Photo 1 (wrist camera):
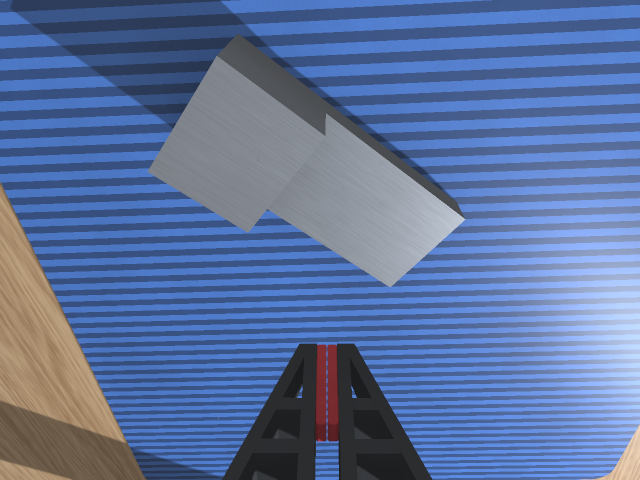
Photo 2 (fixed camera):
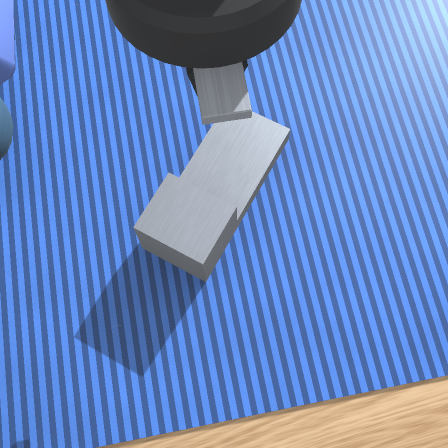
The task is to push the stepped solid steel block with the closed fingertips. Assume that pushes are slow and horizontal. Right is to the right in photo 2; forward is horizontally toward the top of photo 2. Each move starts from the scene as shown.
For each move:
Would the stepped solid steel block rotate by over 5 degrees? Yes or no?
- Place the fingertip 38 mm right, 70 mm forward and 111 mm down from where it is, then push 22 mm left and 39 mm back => No
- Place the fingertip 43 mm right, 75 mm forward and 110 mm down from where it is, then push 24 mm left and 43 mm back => No
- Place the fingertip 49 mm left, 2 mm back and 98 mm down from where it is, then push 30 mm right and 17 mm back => Yes
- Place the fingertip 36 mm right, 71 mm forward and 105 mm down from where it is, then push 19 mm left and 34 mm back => No
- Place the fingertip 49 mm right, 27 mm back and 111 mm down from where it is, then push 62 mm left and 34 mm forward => Yes
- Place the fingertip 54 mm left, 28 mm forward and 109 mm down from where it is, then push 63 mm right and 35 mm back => Yes
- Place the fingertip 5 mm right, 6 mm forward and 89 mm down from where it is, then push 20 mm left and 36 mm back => No
